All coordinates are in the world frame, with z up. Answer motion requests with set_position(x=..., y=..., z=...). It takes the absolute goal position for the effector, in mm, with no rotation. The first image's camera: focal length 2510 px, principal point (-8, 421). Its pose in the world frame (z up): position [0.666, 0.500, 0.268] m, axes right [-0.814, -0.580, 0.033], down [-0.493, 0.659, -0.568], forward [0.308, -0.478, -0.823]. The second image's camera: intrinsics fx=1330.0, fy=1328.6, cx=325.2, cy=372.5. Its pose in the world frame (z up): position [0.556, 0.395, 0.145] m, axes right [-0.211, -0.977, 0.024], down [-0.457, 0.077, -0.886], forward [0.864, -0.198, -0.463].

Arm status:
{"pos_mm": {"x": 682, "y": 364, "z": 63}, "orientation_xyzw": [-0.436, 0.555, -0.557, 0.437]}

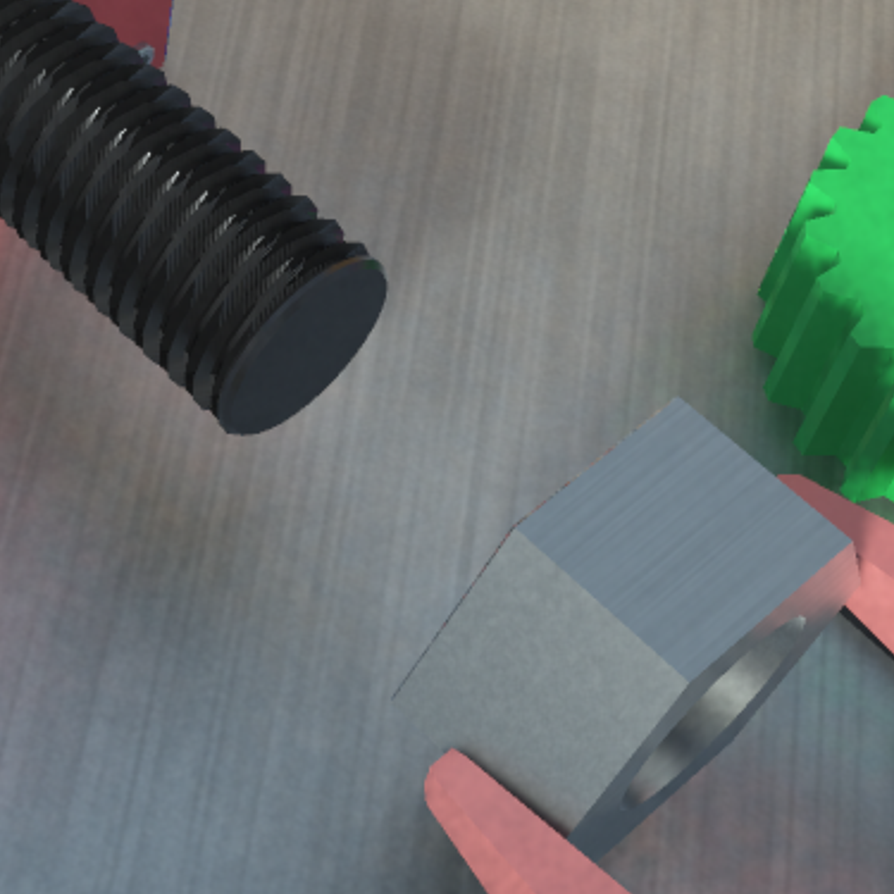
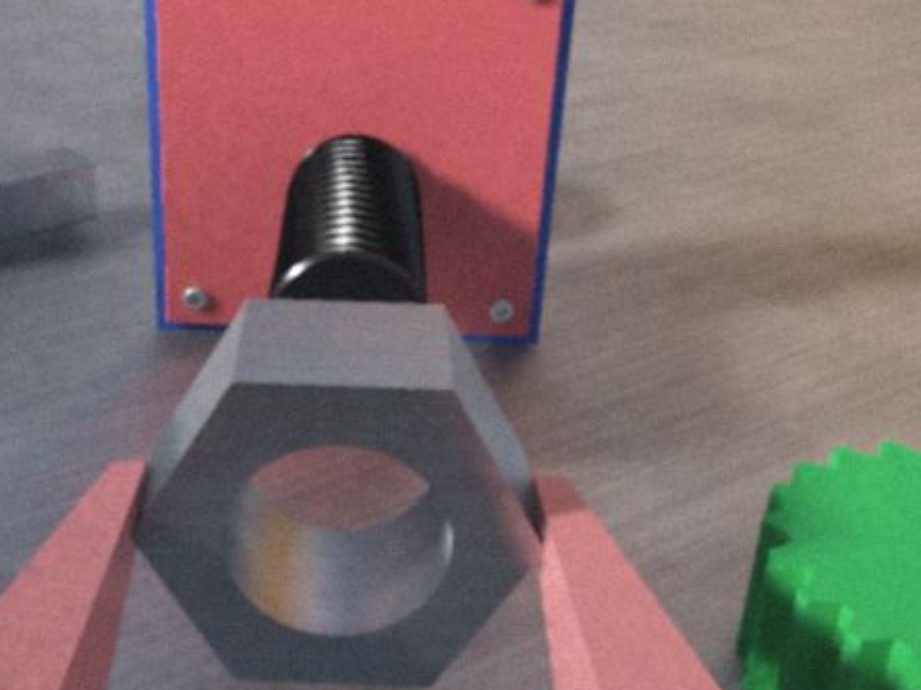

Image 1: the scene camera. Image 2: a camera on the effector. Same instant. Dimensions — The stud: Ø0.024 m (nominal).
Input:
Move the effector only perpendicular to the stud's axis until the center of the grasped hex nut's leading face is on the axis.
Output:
set_position(x=682, y=364, z=63)
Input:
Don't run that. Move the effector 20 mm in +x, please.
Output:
set_position(x=702, y=364, z=63)
